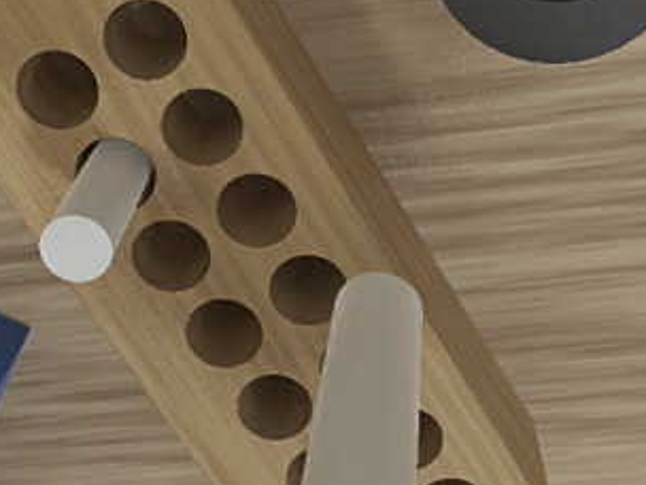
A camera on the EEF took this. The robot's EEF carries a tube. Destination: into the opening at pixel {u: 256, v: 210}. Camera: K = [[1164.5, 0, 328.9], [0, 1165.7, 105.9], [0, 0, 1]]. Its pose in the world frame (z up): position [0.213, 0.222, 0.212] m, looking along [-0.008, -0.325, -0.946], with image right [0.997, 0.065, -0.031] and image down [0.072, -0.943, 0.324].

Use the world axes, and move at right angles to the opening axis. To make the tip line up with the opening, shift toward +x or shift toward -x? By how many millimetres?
18.8 mm -x
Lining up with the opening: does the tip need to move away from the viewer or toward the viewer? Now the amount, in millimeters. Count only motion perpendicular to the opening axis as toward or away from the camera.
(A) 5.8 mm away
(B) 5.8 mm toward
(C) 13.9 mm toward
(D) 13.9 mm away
D
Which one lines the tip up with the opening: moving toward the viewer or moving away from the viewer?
Away
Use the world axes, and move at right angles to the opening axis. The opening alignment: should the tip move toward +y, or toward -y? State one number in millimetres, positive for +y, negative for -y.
-13.1
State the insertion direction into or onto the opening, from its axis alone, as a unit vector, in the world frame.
[0.00, 0.00, -1.00]
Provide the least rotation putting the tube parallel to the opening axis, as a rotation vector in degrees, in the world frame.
[0, 4, 0]
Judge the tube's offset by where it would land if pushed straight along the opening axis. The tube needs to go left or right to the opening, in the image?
Left
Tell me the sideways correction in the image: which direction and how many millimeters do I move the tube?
Left, 18.2 mm
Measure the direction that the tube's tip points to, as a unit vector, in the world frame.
[0.06, 0.01, -1.00]
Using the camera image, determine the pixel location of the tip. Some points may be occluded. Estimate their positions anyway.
(378, 307)
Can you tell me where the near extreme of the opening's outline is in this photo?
(260, 173)
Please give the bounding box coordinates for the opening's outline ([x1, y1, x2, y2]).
[216, 173, 296, 247]
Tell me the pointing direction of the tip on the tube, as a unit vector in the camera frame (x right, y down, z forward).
[0.09, -0.33, 0.94]
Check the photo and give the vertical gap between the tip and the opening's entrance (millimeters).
53.9
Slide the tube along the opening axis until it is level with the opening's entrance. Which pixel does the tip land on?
(375, 145)
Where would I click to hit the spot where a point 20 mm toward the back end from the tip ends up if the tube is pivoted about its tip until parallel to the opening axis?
(380, 403)
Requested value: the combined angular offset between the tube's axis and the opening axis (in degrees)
4
